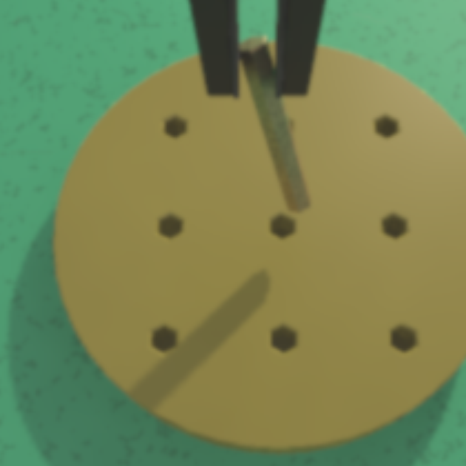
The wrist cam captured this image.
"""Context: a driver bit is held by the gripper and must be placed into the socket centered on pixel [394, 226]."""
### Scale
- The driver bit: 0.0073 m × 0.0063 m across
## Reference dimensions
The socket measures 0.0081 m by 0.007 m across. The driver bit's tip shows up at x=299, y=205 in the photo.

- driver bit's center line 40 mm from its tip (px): x=259, y=70
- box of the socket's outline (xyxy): [382, 214, 406, 237]
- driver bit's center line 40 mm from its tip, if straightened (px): x=312, y=113
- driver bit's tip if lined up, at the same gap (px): x=403, y=207
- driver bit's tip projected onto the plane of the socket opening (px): x=297, y=224
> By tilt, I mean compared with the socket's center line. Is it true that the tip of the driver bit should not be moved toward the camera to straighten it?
Yes
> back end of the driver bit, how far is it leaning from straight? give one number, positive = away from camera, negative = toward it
+17°
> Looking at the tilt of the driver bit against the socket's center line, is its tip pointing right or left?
right
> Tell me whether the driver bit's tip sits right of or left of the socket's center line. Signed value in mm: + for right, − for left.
-27.3
